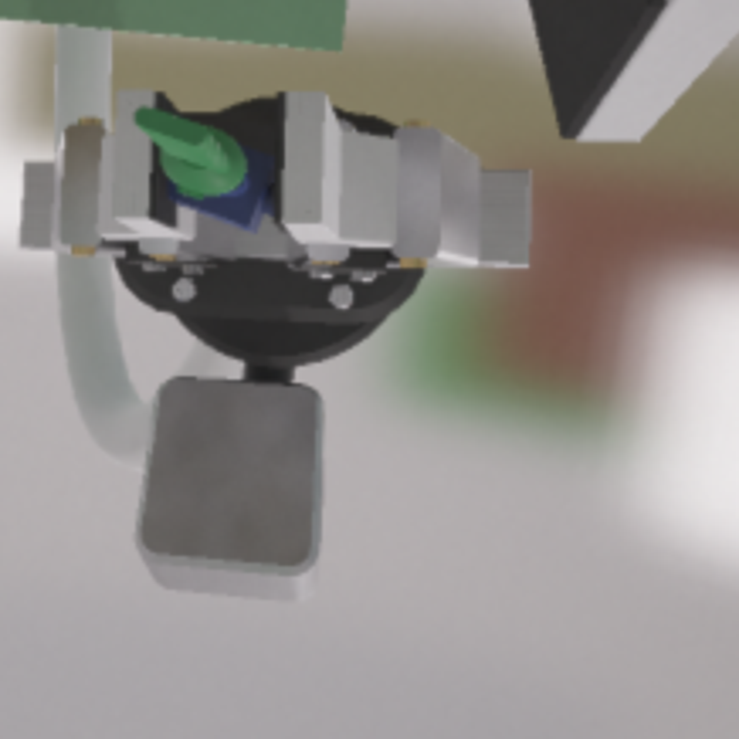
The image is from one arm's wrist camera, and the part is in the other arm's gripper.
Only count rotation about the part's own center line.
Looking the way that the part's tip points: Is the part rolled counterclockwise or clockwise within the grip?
counterclockwise

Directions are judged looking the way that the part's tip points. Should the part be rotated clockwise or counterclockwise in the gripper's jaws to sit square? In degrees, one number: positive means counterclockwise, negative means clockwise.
-19
